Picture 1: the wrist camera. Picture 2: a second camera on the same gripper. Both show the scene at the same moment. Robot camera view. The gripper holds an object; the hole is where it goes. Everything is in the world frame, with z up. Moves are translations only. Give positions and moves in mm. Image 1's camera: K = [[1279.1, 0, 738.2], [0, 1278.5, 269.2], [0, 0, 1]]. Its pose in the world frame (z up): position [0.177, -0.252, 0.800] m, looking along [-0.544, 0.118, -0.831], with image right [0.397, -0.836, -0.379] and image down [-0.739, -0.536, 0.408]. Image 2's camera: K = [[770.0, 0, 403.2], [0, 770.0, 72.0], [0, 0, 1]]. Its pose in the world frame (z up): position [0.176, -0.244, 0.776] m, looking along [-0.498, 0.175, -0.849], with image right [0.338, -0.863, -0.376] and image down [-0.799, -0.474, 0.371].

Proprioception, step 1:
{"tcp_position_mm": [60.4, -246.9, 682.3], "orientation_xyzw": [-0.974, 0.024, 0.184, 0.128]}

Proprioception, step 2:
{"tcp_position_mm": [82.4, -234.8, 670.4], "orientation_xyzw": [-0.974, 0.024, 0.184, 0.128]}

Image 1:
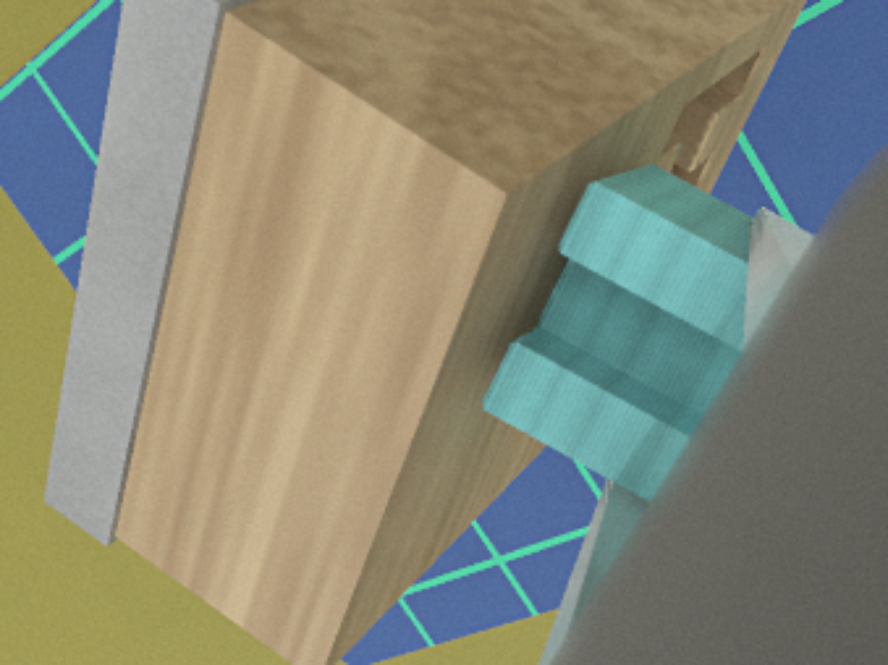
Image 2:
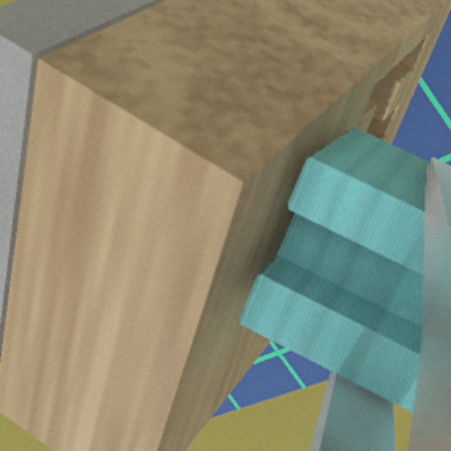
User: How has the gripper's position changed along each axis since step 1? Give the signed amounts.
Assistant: [22.0, 12.1, -11.9]
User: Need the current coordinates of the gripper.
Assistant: [82.4, -234.8, 670.4]
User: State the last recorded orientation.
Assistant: [-0.974, 0.024, 0.184, 0.128]
